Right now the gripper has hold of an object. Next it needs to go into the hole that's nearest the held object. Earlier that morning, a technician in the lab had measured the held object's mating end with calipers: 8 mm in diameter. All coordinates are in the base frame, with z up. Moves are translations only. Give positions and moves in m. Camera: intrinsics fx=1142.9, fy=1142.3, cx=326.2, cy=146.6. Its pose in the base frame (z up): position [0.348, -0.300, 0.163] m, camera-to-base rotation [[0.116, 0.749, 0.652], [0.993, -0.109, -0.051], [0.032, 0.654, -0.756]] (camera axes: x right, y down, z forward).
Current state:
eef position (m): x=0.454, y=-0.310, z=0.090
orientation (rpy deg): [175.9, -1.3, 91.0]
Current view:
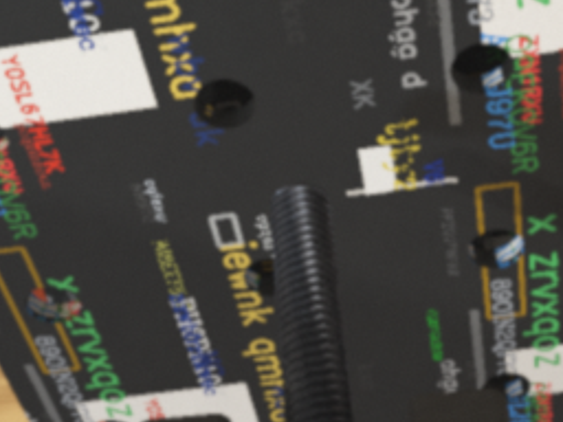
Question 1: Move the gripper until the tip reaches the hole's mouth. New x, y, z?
x=0.451, y=-0.320, z=0.072
